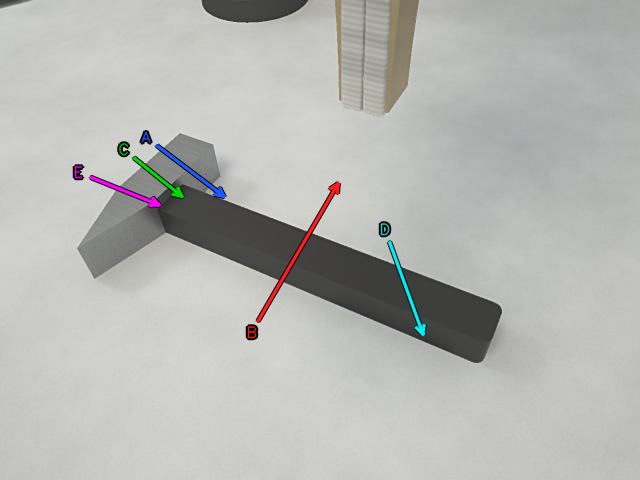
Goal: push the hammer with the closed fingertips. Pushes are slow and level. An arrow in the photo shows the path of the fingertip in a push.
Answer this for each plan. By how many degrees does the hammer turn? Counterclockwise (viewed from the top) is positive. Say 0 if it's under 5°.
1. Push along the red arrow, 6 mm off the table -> 49
